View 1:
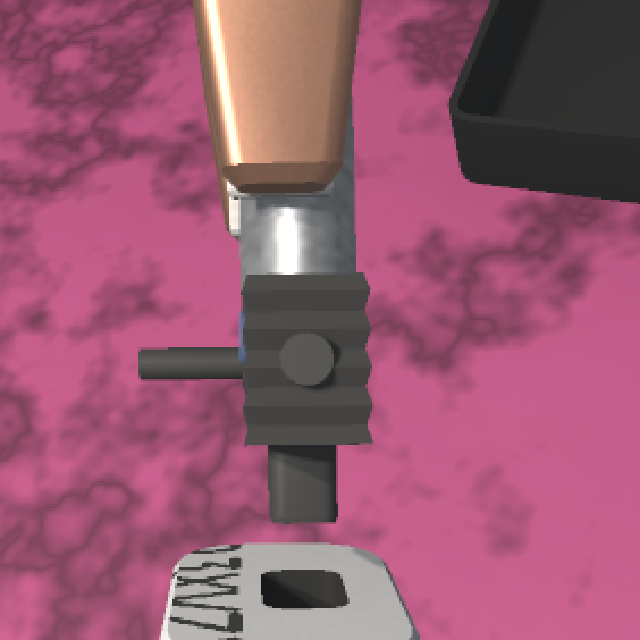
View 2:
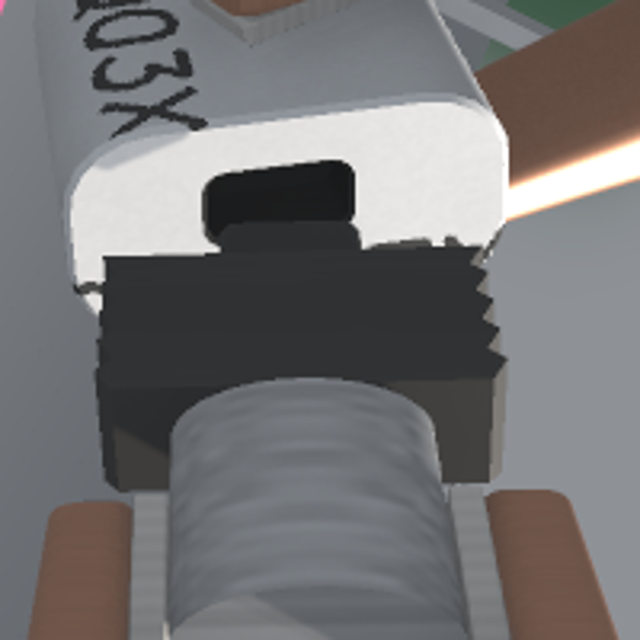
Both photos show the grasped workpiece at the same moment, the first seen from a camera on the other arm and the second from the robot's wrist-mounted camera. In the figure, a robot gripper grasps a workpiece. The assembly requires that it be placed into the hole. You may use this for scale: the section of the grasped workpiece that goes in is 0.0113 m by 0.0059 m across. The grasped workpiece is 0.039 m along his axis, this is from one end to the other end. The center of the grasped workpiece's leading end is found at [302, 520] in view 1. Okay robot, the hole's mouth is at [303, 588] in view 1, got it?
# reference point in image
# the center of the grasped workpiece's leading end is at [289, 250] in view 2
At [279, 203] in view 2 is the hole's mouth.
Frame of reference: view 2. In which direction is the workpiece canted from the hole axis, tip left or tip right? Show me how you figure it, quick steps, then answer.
Tip at [289, 250]
30 mm back along its center line: [309, 536]
If it were straight, that would be at [381, 531]
The difference has a component of 70.7 px left
At about 15.3 px/mm, that's 70.7 / 15.3 = 4.6 mm
Its rear end leans asin(4.6 / 30) = 9° that way, so its tip points right
So: Right
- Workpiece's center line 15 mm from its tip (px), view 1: [299, 356]
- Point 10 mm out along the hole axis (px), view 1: [301, 479]
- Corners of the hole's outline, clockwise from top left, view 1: [264, 571], [335, 570], [345, 607], [267, 607]
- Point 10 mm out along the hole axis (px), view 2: [304, 278]
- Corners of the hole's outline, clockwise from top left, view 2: [205, 179], [350, 161], [350, 226], [208, 245]
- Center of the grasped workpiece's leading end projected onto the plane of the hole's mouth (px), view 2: [274, 204]
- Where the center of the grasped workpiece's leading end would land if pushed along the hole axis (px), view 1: [302, 587]
